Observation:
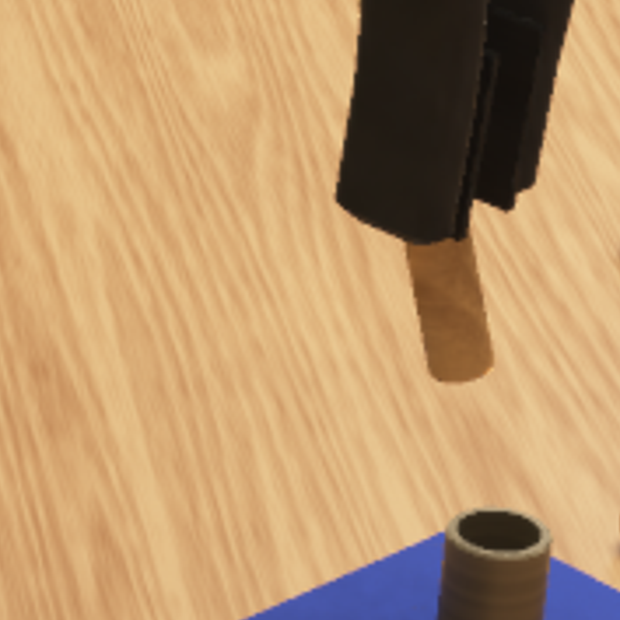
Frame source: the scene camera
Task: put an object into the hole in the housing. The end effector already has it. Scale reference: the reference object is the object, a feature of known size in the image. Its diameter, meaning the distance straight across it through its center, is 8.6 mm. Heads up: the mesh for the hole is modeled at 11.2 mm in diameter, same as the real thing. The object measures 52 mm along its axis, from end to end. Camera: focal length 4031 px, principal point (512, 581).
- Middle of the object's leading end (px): (462, 370)
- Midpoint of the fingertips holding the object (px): (433, 204)
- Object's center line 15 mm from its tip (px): (442, 263)
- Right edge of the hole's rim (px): (541, 535)
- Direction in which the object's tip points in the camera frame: [0.16, 0.88, 0.46]
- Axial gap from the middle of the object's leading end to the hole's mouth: 24.2 mm
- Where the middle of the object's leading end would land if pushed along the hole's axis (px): (446, 537)
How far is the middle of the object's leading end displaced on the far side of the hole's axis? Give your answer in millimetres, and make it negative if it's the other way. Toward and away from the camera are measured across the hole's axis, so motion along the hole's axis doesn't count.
-3.2
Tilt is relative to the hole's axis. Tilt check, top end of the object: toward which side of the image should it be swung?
Right
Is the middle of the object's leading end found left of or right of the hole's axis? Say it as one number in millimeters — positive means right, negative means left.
-6.8
